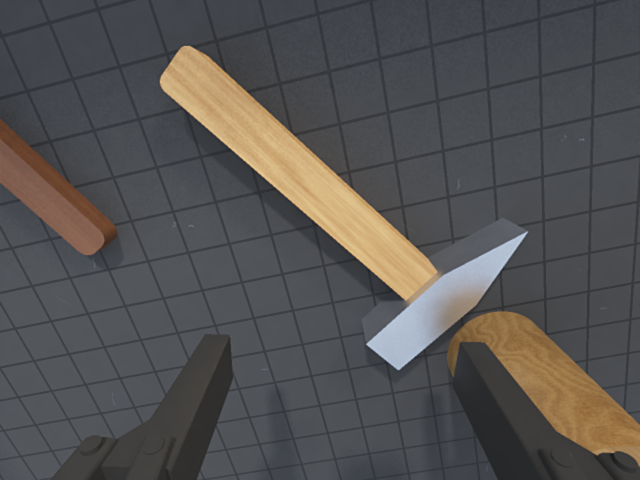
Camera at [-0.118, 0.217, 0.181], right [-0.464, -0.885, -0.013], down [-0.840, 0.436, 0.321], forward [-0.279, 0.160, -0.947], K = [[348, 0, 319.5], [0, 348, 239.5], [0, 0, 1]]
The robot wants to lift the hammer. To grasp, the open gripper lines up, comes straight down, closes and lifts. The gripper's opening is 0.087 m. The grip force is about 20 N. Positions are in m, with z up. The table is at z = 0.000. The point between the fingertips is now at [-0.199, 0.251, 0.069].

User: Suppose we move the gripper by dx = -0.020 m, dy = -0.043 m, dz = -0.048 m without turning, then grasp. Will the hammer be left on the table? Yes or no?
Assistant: No

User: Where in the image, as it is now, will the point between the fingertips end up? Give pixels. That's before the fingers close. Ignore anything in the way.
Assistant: [432, 297]
